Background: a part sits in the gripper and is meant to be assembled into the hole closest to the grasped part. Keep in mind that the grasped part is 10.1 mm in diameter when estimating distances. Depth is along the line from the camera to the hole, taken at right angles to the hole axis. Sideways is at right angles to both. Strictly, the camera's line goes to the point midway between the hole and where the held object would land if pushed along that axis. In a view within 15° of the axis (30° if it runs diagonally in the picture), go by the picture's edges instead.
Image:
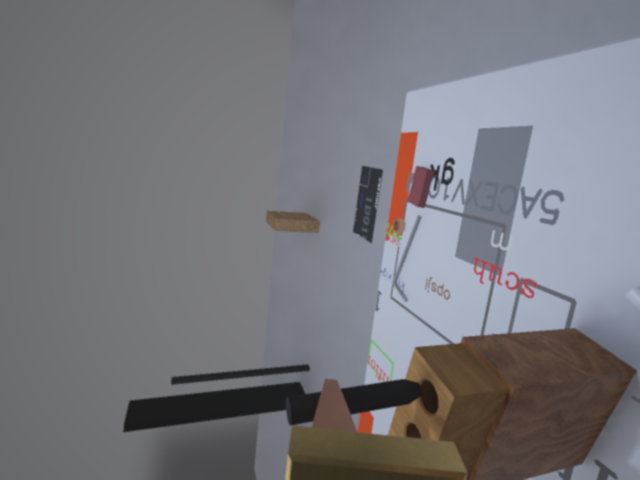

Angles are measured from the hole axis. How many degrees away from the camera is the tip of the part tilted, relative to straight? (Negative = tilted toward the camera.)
-5°
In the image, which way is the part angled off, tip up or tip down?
Tip up
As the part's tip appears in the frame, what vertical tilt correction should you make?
Tip tilted down
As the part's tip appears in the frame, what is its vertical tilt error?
Tip tilted up
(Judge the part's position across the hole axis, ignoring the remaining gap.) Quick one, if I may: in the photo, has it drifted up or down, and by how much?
Up, 3 mm
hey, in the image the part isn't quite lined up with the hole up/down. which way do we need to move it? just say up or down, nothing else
down
